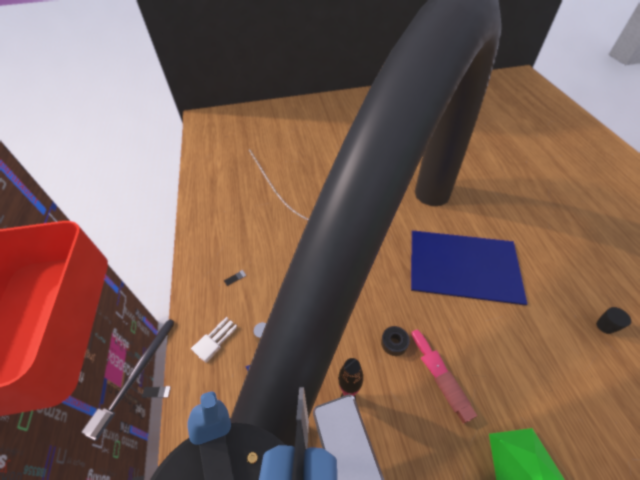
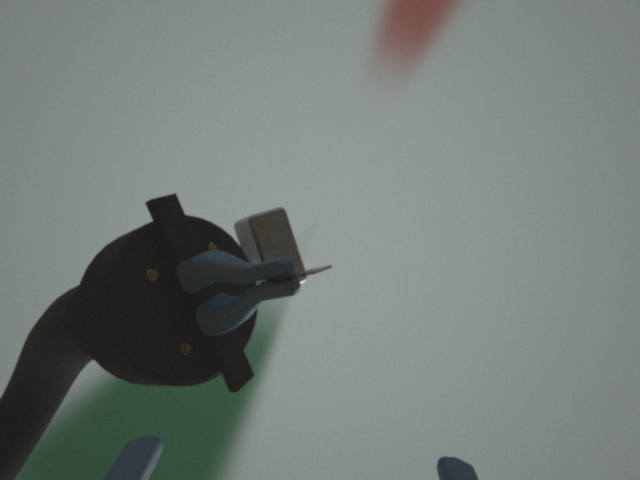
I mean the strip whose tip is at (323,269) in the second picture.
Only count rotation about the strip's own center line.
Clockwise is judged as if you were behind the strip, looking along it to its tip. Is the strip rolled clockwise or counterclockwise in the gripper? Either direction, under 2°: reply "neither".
counterclockwise
